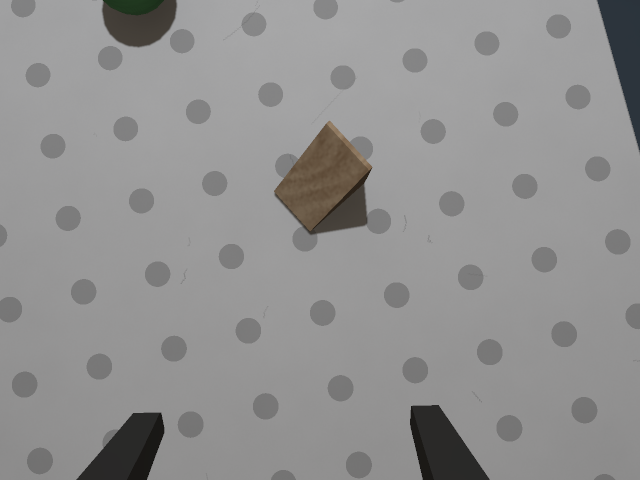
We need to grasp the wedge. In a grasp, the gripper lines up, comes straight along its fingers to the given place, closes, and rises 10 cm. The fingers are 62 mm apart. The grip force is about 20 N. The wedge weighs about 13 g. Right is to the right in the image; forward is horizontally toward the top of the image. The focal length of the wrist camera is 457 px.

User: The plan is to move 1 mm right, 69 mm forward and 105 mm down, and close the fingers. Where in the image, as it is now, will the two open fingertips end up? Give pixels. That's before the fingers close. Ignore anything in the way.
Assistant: (242, 203) and (369, 200)

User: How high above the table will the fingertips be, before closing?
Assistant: 10 mm

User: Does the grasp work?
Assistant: No

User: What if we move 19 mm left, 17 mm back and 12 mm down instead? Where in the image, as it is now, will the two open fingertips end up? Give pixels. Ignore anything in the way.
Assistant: (109, 470) and (334, 464)

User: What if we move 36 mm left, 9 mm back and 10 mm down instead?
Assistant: (42, 439) and (270, 434)
